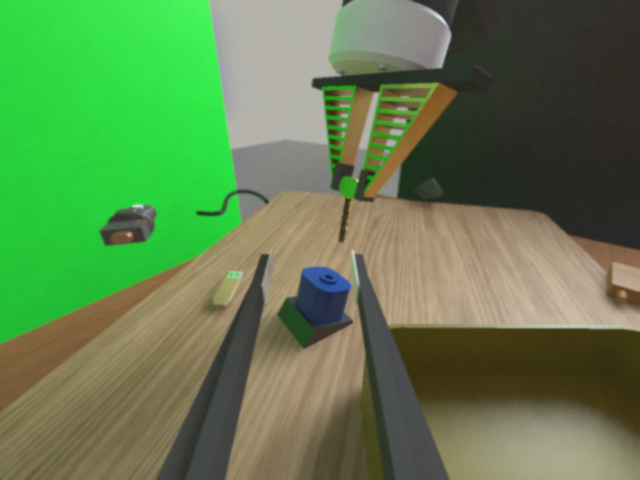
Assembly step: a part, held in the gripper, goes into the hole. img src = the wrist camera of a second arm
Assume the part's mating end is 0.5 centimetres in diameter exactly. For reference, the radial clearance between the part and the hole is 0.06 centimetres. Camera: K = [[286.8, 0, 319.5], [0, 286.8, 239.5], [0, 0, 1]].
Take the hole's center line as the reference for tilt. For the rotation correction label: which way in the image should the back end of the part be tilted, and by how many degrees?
Right, 4°

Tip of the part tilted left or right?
Right
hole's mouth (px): (328, 276)
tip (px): (340, 241)
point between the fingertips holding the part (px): (350, 195)
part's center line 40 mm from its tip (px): (351, 180)
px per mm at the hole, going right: 1.5
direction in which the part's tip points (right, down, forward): [-0.14, 0.95, 0.29]
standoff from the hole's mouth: 26.8 mm
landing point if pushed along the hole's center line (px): (331, 277)
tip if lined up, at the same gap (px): (337, 240)
